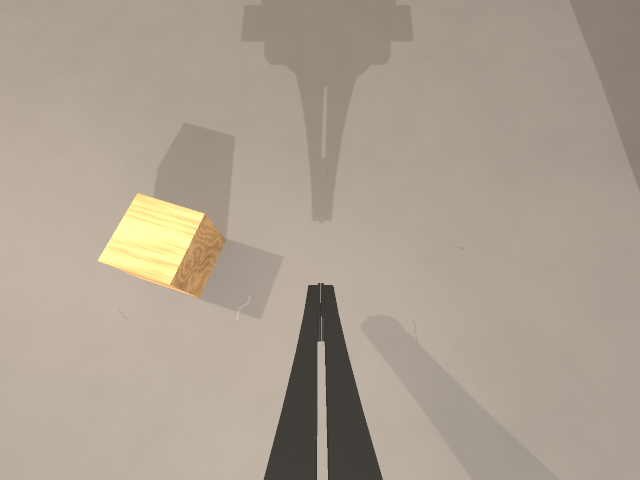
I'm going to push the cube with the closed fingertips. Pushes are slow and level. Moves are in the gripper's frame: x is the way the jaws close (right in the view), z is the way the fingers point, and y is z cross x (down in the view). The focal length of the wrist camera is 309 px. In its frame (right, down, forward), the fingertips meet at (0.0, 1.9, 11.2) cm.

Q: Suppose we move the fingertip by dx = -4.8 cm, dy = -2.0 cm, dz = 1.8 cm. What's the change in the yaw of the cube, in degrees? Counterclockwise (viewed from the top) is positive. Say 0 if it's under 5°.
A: 17

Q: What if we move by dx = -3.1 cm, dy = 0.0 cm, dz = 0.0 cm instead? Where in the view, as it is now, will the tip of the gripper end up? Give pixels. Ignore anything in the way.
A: (235, 293)

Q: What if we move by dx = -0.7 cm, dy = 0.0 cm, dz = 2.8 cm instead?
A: (304, 260)
